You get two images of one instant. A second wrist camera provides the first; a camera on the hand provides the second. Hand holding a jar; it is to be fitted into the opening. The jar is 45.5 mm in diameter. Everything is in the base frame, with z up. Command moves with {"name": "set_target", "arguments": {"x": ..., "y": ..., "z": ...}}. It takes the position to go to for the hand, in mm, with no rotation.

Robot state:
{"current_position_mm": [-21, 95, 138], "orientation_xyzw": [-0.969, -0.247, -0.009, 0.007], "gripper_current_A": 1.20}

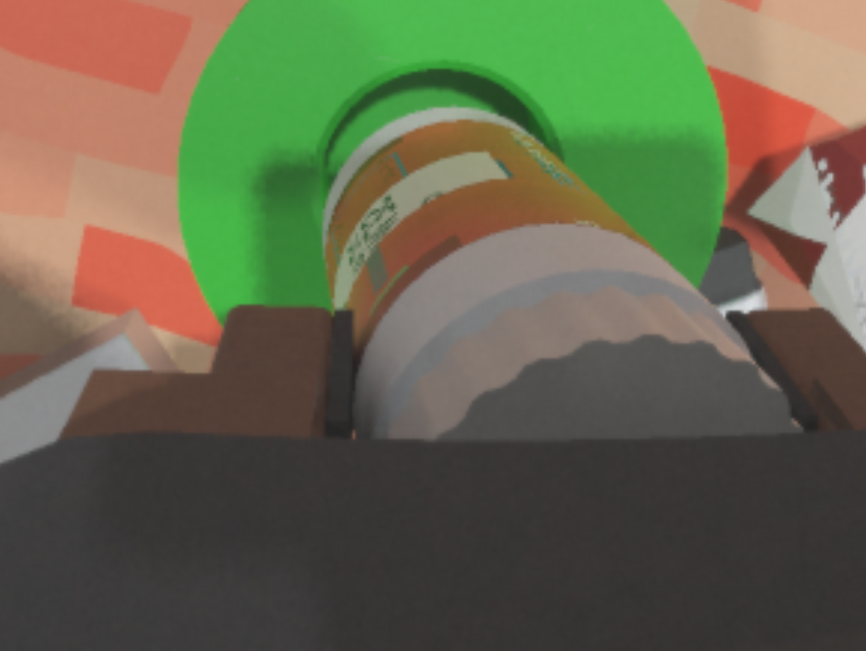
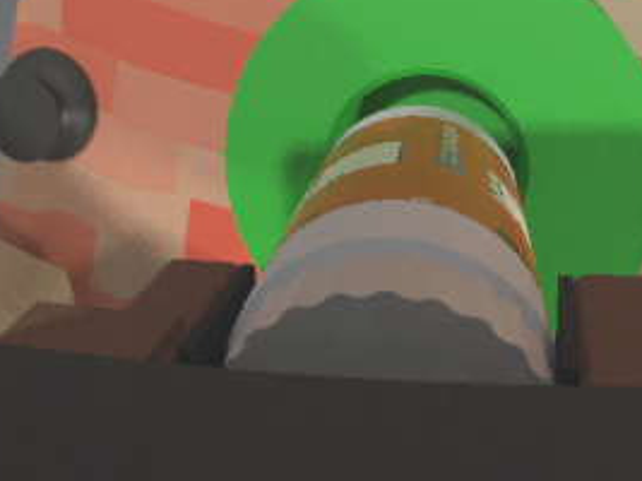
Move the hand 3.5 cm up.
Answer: {"name": "set_target", "arguments": {"x": -21, "y": 95, "z": 173}}
